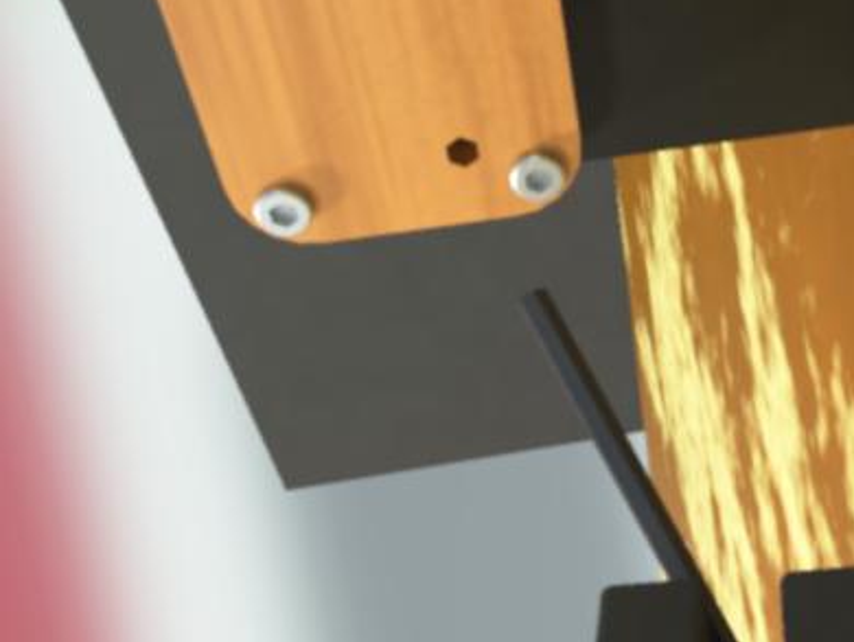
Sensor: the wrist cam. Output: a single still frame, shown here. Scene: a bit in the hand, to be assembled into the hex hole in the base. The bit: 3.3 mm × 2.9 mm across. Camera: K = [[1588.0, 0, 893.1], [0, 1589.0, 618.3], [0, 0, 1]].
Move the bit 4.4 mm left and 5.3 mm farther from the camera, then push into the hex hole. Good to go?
Not yet. Tilt the bit's tail end 17° left and 30° closer to the camera, pivoting on its tip. Then make that move, and push it straight in.

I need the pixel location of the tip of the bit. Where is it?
[532, 296]

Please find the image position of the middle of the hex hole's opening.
[462, 152]

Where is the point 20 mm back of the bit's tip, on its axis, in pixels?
[627, 471]

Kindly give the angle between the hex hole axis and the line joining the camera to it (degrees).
32

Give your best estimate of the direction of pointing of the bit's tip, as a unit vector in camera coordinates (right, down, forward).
[-0.49, -0.87, 0.10]

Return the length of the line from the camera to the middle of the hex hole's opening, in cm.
19.4 cm

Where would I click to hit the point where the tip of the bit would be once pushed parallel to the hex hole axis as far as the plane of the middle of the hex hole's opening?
[494, 106]

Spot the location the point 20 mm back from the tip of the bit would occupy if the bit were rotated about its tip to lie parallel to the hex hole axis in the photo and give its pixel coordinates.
[558, 431]
